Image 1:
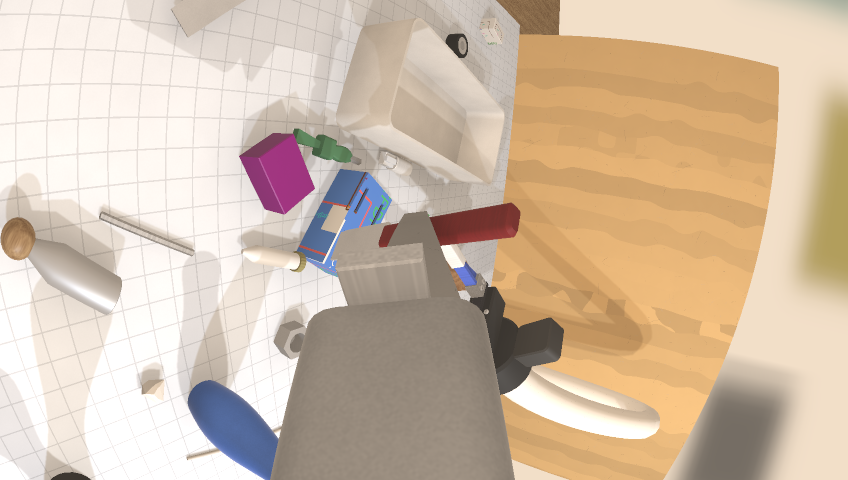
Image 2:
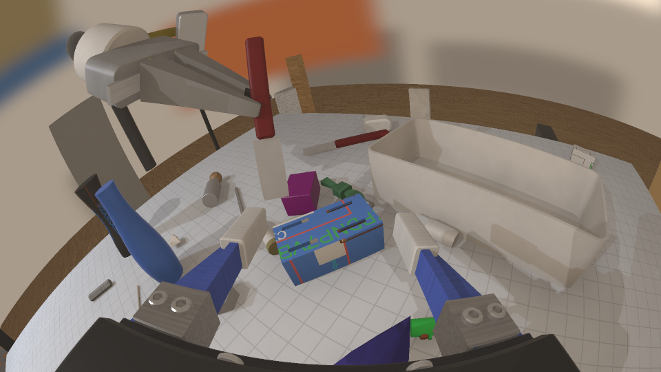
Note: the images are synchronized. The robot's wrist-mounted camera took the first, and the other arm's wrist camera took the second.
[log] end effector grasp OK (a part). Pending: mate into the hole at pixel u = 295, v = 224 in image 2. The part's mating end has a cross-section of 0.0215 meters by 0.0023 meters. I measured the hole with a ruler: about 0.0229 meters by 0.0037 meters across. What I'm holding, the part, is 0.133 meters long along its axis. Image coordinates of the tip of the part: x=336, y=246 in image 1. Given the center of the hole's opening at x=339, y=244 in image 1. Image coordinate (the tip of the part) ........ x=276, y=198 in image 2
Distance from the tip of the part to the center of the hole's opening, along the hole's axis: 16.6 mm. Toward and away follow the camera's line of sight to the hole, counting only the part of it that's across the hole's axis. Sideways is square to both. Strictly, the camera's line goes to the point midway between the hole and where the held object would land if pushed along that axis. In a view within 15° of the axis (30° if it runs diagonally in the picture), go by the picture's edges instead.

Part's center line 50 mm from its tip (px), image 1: x=385, y=238
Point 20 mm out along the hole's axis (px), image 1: x=359, y=250
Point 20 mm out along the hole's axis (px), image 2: x=287, y=205
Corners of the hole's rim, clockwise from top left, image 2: x=281, y=227, x=308, y=217, x=309, y=220, x=282, y=230
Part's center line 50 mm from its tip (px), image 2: x=266, y=137
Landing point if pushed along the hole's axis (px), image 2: x=283, y=213
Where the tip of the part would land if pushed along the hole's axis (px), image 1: x=319, y=241
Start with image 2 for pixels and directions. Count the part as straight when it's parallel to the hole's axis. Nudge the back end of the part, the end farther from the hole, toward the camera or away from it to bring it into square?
Toward the camera
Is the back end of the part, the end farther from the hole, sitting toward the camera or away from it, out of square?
Away from it
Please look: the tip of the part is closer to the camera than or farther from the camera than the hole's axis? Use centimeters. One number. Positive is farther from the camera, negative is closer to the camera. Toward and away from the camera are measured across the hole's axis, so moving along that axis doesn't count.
1.97
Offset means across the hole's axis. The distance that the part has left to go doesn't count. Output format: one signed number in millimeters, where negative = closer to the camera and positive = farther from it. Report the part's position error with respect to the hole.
19.7
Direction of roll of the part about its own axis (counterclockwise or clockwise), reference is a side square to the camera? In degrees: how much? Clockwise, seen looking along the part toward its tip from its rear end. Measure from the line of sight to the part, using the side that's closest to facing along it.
Clockwise, 0.1 deg
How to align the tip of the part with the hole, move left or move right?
Right
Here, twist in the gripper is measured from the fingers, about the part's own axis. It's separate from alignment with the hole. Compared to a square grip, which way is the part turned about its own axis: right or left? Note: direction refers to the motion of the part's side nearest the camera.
Right
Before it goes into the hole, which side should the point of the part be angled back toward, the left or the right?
It should be angled back toward the right.
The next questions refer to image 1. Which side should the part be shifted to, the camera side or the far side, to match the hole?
The far side, 20.5 mm.
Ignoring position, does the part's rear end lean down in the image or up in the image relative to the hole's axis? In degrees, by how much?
Up, 14.3 deg
